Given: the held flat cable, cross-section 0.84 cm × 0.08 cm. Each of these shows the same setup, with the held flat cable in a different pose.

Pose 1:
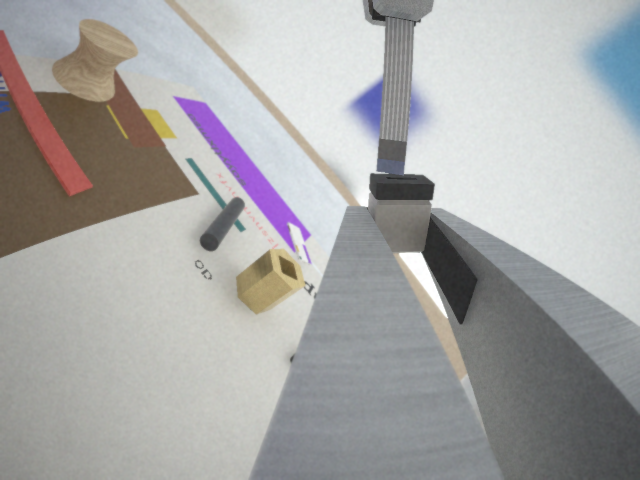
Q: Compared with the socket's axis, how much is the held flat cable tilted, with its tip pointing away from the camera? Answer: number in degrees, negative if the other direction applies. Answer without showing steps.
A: -6.0
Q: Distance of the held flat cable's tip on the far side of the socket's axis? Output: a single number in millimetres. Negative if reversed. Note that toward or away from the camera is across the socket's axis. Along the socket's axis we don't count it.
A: -1.2
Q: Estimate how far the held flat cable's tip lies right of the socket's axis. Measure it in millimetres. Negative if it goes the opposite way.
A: -3.8
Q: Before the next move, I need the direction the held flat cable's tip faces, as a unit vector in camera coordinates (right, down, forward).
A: [-0.05, 0.92, 0.38]

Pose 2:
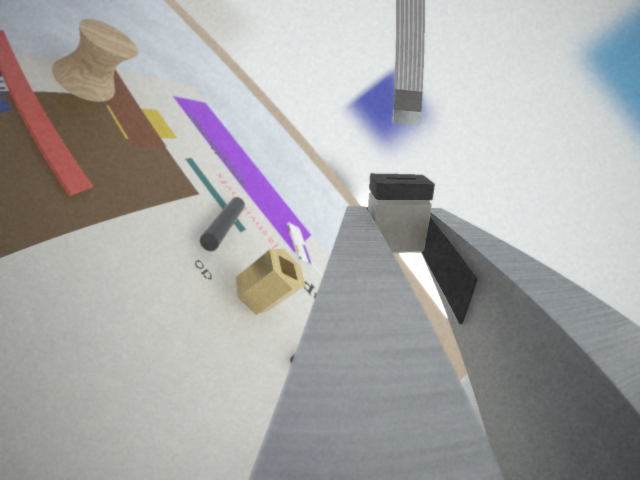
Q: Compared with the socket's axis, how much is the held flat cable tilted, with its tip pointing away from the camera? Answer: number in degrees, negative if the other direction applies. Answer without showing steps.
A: 0.0
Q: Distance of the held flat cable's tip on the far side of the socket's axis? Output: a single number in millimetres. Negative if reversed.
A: 0.0
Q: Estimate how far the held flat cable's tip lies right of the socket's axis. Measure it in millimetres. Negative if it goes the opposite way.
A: 0.0
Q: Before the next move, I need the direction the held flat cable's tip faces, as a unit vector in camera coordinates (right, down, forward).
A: [-0.01, 0.88, 0.47]

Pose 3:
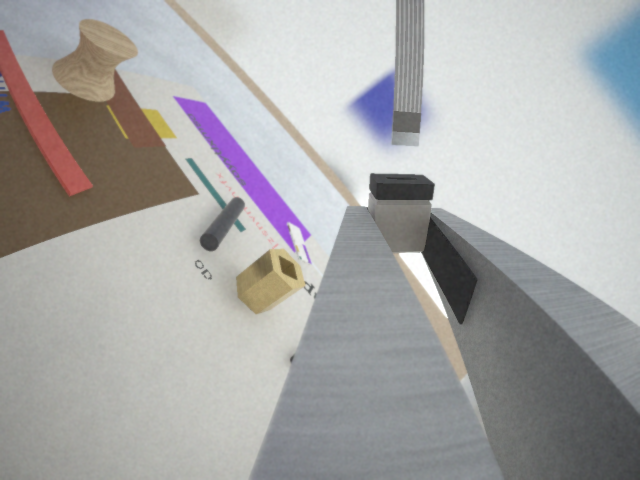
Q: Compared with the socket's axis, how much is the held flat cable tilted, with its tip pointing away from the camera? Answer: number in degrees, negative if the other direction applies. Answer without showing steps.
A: 0.0
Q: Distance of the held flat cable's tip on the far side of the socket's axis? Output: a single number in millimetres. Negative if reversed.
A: 0.0
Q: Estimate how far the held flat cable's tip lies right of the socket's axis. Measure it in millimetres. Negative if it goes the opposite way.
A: 0.0
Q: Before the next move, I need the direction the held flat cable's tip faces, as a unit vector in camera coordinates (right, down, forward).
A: [0.00, 0.88, 0.47]

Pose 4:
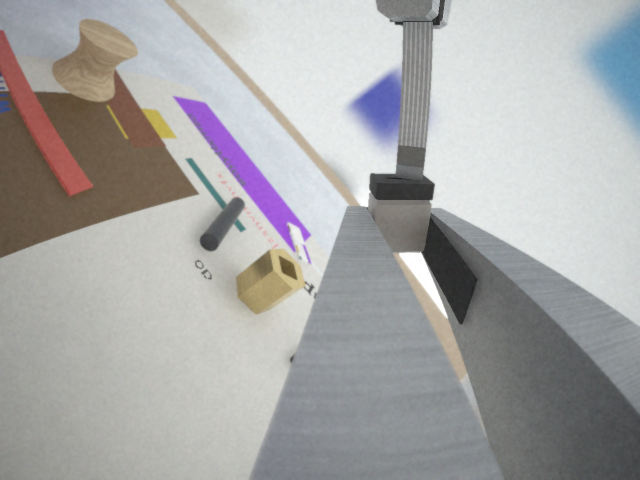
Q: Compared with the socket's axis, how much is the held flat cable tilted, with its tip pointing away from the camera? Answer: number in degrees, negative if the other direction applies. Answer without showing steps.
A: 0.2
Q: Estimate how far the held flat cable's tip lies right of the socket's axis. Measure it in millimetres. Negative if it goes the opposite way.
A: 2.1
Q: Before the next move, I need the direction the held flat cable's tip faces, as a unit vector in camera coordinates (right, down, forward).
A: [0.00, 0.88, 0.47]

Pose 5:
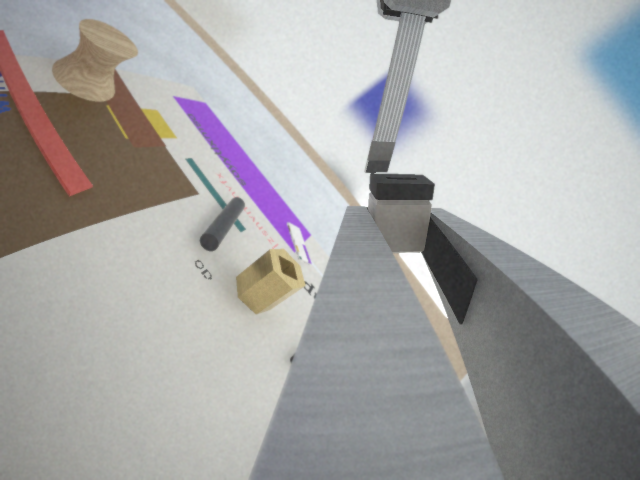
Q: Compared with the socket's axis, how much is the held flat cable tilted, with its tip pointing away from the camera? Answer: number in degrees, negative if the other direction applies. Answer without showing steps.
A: 6.4
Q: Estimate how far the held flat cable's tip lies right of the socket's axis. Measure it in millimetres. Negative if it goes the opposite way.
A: -8.0
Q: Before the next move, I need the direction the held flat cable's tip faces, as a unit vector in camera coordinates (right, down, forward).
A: [-0.16, 0.79, 0.59]

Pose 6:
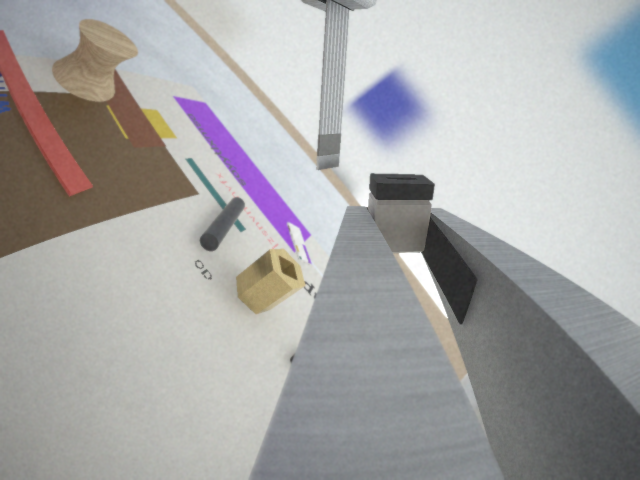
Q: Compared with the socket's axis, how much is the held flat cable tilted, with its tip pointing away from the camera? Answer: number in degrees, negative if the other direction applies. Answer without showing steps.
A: -0.7
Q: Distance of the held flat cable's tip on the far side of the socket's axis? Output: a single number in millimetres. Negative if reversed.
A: -5.0
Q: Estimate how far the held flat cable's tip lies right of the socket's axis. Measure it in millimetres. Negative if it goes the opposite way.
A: -22.0
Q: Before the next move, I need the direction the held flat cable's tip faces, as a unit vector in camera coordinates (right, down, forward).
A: [-0.05, 0.88, 0.46]
